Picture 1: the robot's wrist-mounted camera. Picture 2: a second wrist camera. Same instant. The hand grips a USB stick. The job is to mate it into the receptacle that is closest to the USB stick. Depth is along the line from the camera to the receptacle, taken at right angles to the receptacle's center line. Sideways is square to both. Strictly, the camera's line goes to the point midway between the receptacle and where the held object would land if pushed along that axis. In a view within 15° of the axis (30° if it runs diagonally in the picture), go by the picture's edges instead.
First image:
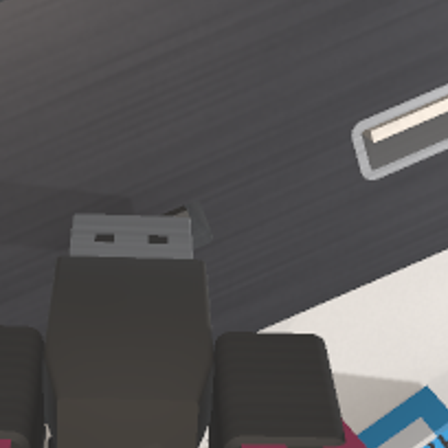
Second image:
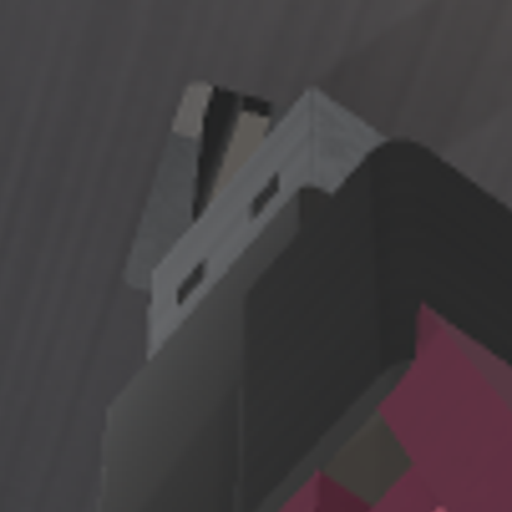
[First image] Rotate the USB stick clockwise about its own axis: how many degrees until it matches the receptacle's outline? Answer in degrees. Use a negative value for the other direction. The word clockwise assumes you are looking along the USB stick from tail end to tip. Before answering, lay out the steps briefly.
Across its tip, its midline runs from (73, 232) to (189, 236)
Matched to the receptacle, that would run from (77, 251) to (186, 216)
So it's rolled about 21° clockwise
=> -21

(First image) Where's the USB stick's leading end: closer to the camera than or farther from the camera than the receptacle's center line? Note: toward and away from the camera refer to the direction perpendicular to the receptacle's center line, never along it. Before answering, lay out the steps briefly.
The first image: tip at (131, 234), receptacle at (152, 243)
The second image: tip at (269, 207), receptacle at (207, 199)
Let g be the gap along the axis, d the offset away from the first image's camera, and s the offset to the right in the first image
s ≈ -1.4 mm
In the first image it looks -1.9 mm out along the axis: 0.41 g + 0.91 d + 0.01 s = -1.9
In the second image it looks 0.0 mm out along the axis: 0.64 g - 0.03 d + 0.76 s = 0.0
Solving: g = 1.5 mm, d = -2.8 mm
=> Closer

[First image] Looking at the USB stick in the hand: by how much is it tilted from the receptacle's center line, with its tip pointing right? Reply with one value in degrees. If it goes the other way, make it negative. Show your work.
Tip at (131, 234)
30 mm back along its center line: (128, 390)
If it were straight, that would be at (204, 361)
The difference has a component of 80.9 px left
At about 11.96 px/mm, that's 80.9 / 11.96 = 6.8 mm
Its tail end leans asin(6.8 / 30) = 13° that way, so its tip points right
=> 13

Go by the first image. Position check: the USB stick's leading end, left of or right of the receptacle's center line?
Left

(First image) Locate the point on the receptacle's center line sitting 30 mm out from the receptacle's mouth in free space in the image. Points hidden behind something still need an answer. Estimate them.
(228, 369)

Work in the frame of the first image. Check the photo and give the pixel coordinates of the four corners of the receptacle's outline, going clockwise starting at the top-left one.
(88, 246), (199, 198), (214, 240), (106, 287)

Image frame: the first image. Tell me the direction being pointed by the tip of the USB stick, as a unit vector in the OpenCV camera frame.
[-0.04, -0.57, 0.82]

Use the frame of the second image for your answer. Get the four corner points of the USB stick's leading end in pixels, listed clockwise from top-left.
(311, 82), (391, 139), (228, 325), (149, 273)

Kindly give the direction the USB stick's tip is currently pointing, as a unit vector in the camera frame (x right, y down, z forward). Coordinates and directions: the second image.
[-0.05, -0.58, 0.81]

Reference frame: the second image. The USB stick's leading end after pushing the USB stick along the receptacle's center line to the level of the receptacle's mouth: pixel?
(270, 185)

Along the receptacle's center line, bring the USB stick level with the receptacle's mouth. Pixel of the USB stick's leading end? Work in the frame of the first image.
(128, 229)

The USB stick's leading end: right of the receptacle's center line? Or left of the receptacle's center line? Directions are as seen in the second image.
Right

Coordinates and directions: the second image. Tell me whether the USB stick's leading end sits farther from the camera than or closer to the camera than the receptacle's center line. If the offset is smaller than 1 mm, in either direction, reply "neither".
Closer
